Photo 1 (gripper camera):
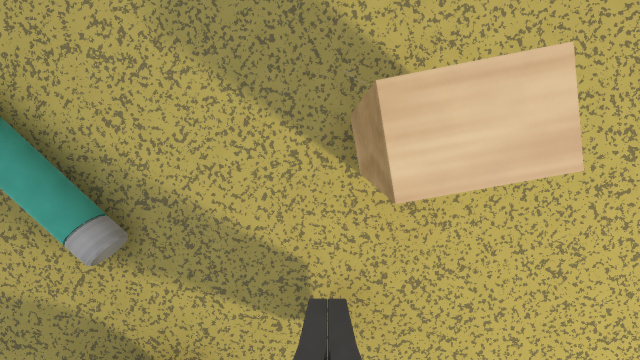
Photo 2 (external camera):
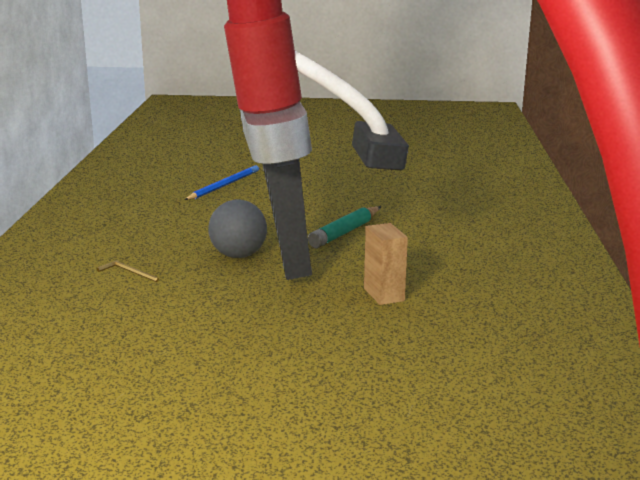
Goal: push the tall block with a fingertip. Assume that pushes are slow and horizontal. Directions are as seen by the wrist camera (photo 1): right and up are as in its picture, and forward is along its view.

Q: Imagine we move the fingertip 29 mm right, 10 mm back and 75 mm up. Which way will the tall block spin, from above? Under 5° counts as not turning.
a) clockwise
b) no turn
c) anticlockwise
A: a

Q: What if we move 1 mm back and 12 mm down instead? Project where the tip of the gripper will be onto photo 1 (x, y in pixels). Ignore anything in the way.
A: (327, 355)
